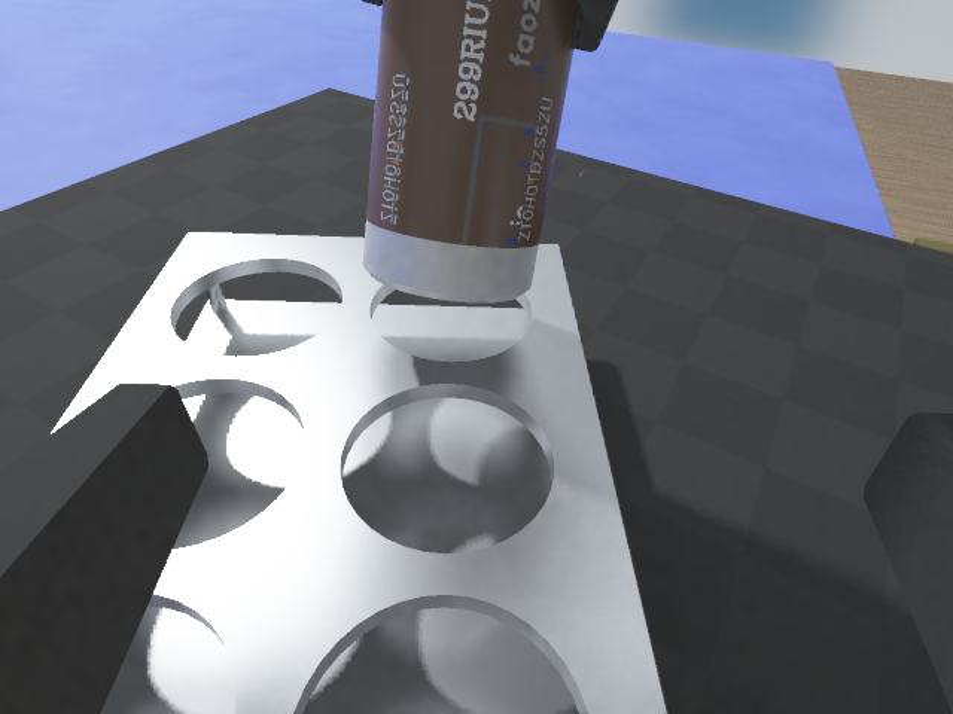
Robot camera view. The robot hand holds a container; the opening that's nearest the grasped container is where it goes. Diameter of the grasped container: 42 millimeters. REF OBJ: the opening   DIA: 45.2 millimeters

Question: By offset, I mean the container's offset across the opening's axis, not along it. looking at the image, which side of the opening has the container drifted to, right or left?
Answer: left
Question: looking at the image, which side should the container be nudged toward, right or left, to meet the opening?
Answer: right
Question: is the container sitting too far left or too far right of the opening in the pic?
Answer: too far left
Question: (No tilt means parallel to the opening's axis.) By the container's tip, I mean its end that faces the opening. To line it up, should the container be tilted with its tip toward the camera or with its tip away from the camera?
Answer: Tilt it 21° with its tip away from the camera.
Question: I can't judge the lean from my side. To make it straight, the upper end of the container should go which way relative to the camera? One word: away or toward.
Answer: toward
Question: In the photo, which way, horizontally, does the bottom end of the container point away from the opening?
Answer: Left
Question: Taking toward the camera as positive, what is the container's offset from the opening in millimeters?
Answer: 9.1 mm
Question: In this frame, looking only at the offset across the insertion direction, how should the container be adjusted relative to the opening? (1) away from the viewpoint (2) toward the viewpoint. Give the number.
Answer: 1
